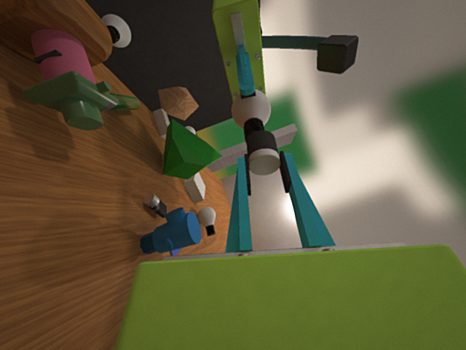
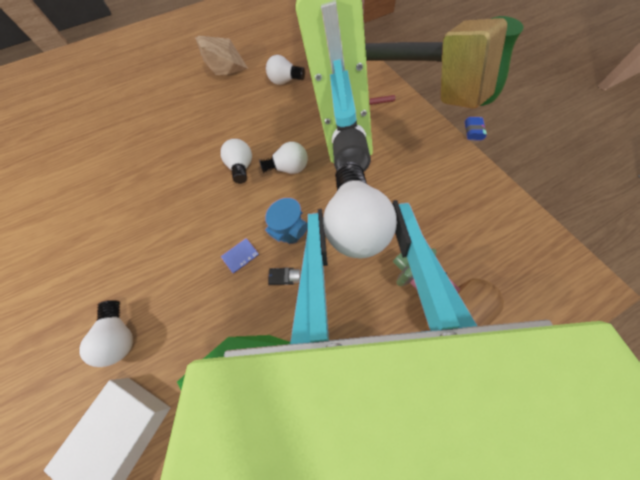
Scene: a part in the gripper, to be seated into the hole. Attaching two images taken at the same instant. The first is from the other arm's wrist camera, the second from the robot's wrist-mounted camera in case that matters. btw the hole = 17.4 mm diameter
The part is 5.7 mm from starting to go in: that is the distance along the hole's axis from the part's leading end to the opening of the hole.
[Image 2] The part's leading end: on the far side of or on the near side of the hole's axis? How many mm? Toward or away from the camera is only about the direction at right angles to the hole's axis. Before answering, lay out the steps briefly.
Image 2: leading end at (349, 173), hole at (352, 161)
Image 1: leading end at (255, 140), hole at (260, 141)
Let g be the gap along the axis, d the offset away from image 2's camera, and s the offset to the right in image 2
s ≈ -2.8 mm
In image 2 it looks 6.0 mm out along the axis: 0.58 g + 0.81 d + 0.01 s = 6.0
In image 1 it looks -3.7 mm across the axis (right is positive): -0.99 d + 0.13 s = -3.7
Solving: g = 5.7 mm, d = 3.4 mm
Answer: 3.4 mm to the far side
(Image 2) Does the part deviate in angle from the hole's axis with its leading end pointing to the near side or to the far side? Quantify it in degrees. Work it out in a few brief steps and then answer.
Leading end at (349, 173)
50 mm back along its center line: (363, 242)
If it were straight, that would be at (358, 241)
The difference has a component of 1.1 px to the far side
At about 1.31 px/mm, that's 1.1 / 1.31 = 0.8 mm
Its back end leans asin(0.8 / 50) = 1° that way, so its leading end points to the near side
Answer: 1° to the near side
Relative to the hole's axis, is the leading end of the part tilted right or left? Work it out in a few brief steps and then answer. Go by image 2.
Leading end at (349, 173)
50 mm back along its center line: (363, 242)
If it were straight, that would be at (358, 241)
The difference has a component of 4.7 px right
At about 2.2 px/mm, that's 4.7 / 2.2 = 2.1 mm
Its back end leans asin(2.1 / 50) = 2° that way, so its leading end points left
Answer: left
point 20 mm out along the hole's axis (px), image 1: (258, 125)
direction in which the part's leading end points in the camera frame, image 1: [0.05, 0.81, -0.58]
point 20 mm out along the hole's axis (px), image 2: (355, 184)
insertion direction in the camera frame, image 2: [-0.02, -0.79, 0.61]
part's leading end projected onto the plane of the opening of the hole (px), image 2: (348, 167)
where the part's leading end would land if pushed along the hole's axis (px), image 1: (256, 145)
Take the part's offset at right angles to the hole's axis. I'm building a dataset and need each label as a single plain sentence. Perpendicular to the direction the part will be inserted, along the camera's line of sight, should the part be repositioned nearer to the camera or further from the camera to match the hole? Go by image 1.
It should be repositioned nearer to the camera.
